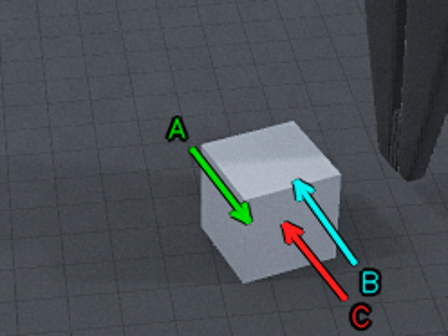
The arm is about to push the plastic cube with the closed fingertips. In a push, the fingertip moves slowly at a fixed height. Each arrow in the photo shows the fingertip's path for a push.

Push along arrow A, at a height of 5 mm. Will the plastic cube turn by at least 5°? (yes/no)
yes
